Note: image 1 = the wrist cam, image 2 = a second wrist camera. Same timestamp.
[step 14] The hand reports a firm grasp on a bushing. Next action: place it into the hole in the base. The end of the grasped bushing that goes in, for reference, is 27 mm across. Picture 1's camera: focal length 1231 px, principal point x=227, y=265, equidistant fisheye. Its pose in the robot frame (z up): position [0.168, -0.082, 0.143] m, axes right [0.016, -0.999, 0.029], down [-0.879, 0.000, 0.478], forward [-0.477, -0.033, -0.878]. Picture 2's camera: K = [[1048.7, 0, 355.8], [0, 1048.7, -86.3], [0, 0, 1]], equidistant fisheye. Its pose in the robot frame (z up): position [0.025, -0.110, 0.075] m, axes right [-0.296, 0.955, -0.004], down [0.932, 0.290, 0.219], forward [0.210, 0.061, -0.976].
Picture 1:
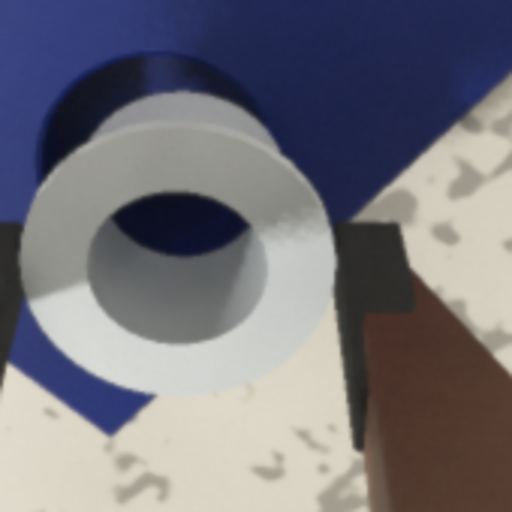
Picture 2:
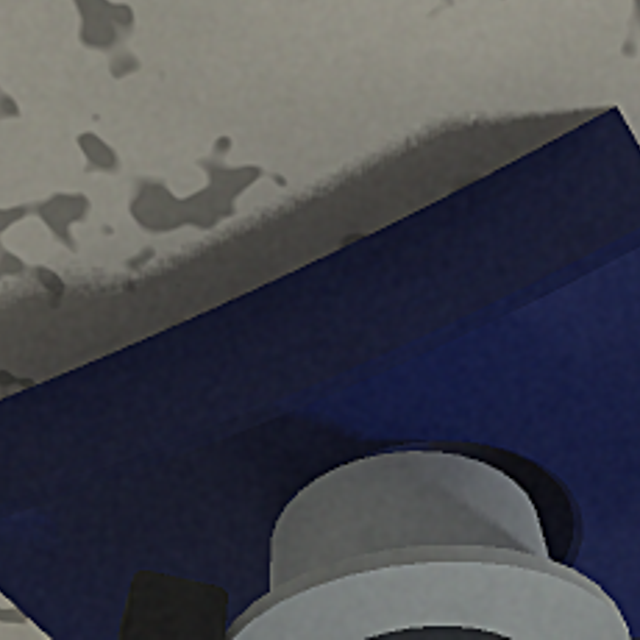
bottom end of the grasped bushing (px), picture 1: x=182, y=188
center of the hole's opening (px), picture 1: x=155, y=166
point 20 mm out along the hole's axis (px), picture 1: x=151, y=236
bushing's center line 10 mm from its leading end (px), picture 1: x=179, y=227
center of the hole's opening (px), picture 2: x=431, y=548
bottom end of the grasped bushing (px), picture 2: x=406, y=550
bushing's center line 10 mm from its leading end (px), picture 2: x=414, y=620
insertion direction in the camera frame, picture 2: [0.00, -0.22, 0.98]
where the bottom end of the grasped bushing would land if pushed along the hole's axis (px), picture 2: x=405, y=531
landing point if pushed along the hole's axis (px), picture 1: x=182, y=179
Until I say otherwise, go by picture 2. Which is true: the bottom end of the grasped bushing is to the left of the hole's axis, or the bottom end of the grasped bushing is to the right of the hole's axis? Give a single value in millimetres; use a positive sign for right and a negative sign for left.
-2.6
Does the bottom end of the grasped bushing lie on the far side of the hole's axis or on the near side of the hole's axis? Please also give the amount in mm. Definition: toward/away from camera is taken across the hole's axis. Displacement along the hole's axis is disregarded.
3.0 mm to the near side
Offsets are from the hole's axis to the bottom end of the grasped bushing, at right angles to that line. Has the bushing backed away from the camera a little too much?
No
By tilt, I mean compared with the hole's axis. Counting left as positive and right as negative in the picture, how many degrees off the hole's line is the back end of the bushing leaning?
-3°
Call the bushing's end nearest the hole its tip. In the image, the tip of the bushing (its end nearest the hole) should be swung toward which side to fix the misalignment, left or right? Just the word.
right
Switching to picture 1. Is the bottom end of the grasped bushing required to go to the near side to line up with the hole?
yes
